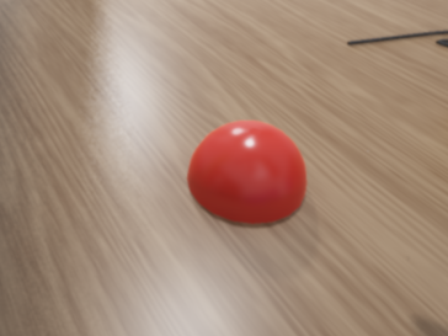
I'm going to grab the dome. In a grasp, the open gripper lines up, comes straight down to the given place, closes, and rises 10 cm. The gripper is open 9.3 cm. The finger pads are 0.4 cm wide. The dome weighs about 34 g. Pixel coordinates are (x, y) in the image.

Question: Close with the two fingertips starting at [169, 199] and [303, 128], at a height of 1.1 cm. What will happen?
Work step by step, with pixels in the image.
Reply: Way in: clear.
The fingers overlap it by 1.9 cm from their tips.
Width at the pads: 5.5 cm
Once gripped, the pads press on it about 20° from head-on.
Weight: about 34 g
Center of mass: [248, 163], 0.4 cm horizontally from the middle of where it's gripped
The pads can hold that.
Answer: It's held firmly, and lifts cleanly.
